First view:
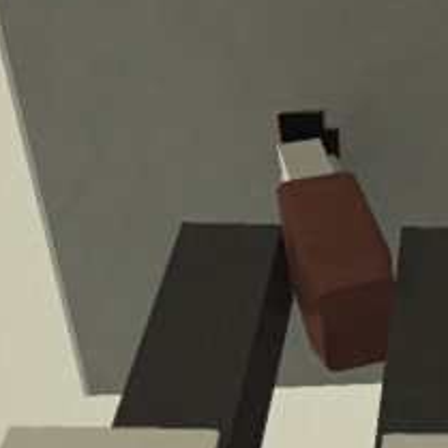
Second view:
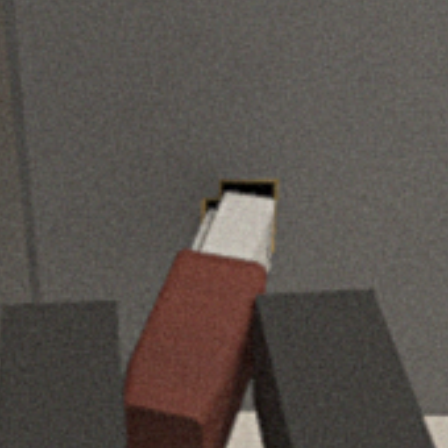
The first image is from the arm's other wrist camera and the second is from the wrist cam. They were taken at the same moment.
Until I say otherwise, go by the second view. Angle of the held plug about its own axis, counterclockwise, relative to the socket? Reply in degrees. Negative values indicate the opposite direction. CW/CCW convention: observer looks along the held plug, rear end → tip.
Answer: 0.0
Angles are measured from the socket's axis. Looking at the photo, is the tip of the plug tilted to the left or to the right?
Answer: To the right.
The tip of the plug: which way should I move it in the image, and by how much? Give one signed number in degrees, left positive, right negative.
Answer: 15.1°
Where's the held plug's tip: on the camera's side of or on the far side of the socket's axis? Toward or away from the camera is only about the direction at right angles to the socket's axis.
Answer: camera's side
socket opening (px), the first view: (303, 145)
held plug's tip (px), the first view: (301, 172)
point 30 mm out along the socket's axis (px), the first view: (285, 247)
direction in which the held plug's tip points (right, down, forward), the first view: [-0.32, -0.48, 0.82]
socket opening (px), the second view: (246, 216)
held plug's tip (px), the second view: (248, 229)
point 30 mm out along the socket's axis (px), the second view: (252, 367)
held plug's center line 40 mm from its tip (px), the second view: (165, 439)
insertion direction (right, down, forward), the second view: [0.10, -0.70, 0.71]
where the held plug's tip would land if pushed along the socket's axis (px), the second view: (247, 204)
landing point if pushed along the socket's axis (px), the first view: (304, 156)
